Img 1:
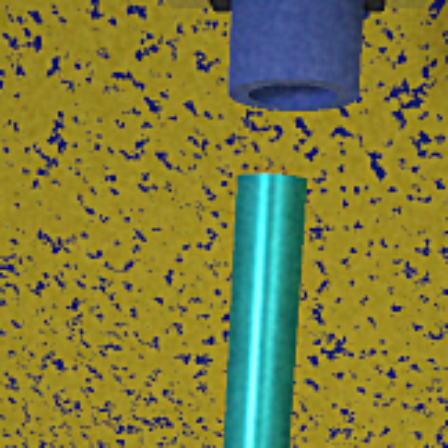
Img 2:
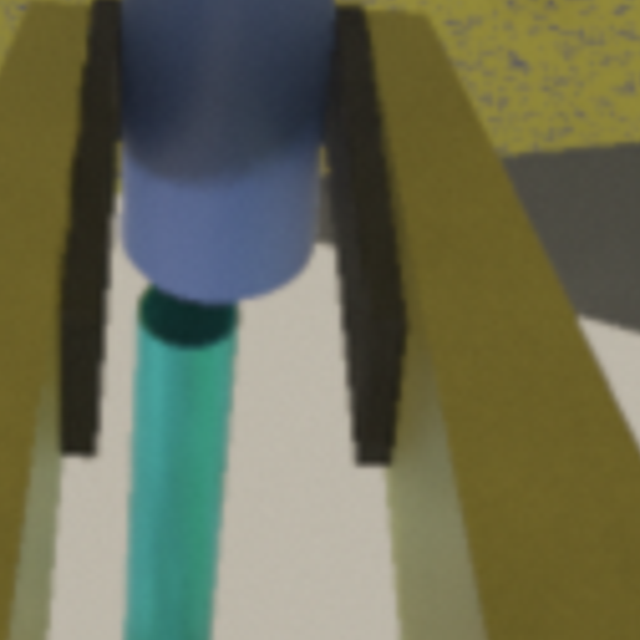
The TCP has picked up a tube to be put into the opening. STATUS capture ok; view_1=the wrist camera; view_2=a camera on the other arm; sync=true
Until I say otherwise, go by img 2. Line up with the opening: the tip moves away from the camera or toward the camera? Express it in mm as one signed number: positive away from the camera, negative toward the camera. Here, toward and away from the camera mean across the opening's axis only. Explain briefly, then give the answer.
Img 2: tip at (188, 310), opening at (217, 234)
Img 1: tip at (272, 178), opening at (293, 96)
Let g be the gap along the axis, d the offset away from img 2's camera, and s the offset to the right in img 2
s ≈ -2.2 mm
In img 2 it looks 6.5 mm out along the axis: 0.75 g - 0.66 d - 0.01 s = 6.5
In img 1 it looks 9.3 mm out along the axis: 0.97 g + 0.22 d - 0.02 s = 9.3
Solving: g = 9.4 mm, d = 0.8 mm
Answer: -0.8
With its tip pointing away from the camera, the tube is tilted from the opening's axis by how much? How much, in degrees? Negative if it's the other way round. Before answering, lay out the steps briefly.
Tip at (188, 310)
30 mm back along its center line: (173, 537)
If it were straight, that would be at (180, 550)
The difference has a component of 12.4 px away from the camera
At about 8.66 px/mm, that's 12.4 / 8.66 = 1.4 mm
Its rear end leans asin(1.4 / 30) = 3° that way, so its tip points toward the camera
Answer: -3
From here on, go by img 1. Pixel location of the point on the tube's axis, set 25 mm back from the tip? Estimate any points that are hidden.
(260, 381)
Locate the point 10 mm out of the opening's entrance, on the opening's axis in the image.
(289, 183)
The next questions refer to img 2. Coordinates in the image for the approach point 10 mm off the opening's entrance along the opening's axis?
(213, 325)
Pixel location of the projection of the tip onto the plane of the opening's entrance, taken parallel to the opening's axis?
(191, 226)
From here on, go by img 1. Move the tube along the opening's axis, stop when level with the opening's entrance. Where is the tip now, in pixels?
(275, 97)
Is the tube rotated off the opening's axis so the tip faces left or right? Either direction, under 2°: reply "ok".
ok
